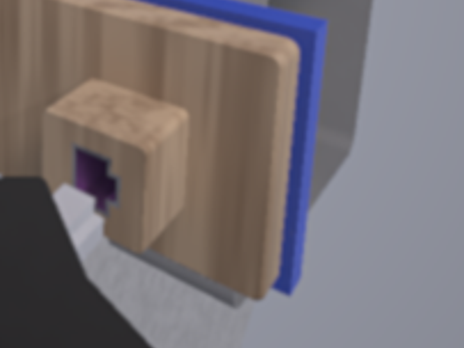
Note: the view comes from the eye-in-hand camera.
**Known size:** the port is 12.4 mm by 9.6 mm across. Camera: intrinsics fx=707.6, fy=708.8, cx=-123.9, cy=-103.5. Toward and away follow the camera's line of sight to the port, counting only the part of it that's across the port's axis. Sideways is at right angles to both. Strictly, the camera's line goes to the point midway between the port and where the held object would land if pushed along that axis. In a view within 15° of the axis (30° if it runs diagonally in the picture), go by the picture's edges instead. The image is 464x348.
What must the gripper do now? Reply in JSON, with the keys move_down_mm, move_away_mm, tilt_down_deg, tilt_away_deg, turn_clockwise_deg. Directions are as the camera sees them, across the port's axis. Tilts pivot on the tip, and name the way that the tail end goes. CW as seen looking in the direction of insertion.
{"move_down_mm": -3.2, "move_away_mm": 0.8, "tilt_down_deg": -2, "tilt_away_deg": 0, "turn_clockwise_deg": -4}

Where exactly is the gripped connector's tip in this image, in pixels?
[78, 214]

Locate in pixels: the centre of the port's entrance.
[90, 179]

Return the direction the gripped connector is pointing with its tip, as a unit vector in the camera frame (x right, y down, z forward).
[0.70, -0.20, 0.69]

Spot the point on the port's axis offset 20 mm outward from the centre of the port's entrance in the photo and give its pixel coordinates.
[38, 226]

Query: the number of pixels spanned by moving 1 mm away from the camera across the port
3.4

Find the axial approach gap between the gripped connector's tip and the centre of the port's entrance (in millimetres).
10.5 mm

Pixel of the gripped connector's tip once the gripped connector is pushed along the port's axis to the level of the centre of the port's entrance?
[104, 190]
